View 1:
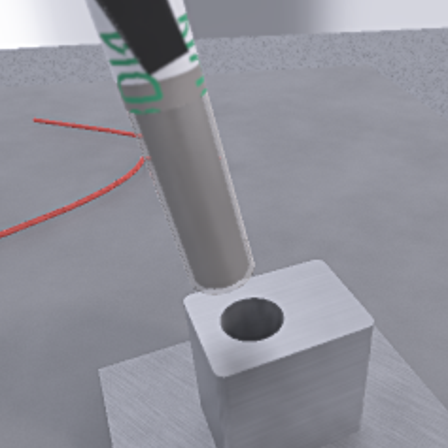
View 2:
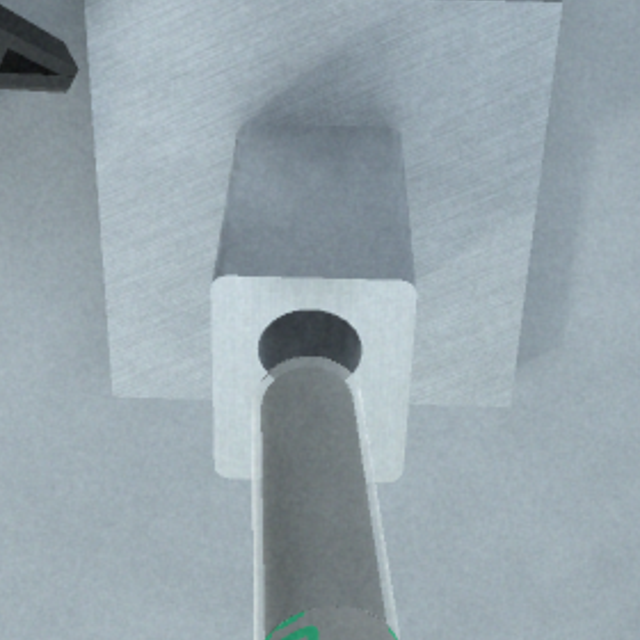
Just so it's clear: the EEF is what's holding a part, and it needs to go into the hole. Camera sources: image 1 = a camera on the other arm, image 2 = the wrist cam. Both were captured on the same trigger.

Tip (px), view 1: [223, 275]
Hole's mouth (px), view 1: [252, 318]
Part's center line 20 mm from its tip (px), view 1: [199, 202]
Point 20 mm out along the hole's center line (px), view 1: [248, 255]
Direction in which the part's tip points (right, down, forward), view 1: [0.16, 0.82, 0.55]
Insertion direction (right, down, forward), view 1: [-0.01, 0.83, 0.56]
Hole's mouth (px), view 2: [310, 350]
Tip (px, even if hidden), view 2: [306, 399]
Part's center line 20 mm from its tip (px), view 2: [315, 504]
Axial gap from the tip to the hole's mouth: 16 mm
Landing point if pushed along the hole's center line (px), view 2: [310, 318]
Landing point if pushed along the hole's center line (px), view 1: [228, 326]
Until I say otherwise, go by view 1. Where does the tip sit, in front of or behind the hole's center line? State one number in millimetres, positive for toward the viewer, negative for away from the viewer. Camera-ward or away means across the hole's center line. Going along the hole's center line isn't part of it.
2
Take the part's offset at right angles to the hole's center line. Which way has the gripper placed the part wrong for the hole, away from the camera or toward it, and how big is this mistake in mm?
Toward the camera, 2 mm.
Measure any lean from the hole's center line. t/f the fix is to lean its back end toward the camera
true
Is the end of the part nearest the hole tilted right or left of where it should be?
right
